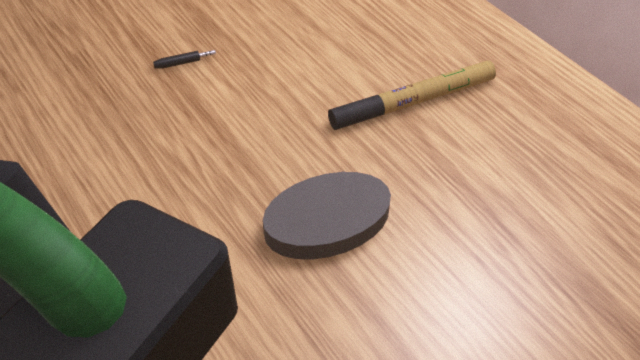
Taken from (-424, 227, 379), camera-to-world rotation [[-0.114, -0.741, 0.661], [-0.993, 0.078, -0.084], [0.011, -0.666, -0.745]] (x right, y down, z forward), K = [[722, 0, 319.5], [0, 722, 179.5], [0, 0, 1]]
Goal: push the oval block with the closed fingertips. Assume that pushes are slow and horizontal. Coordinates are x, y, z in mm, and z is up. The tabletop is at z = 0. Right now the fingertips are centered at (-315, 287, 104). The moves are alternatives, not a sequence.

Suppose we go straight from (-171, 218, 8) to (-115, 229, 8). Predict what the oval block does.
It slides, and turns clockwise by about 35° (seen from above).

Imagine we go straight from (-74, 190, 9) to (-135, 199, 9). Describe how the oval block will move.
It slides, and turns counterclockwise by about 45° (seen from above).

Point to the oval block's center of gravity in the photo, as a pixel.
(327, 214)

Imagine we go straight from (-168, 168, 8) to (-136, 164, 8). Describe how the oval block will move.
It slides, and turns counterclockwise by about 30° (seen from above).

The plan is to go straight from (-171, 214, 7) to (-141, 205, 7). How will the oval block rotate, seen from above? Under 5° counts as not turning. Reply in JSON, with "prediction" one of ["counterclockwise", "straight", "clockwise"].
{"prediction": "clockwise"}
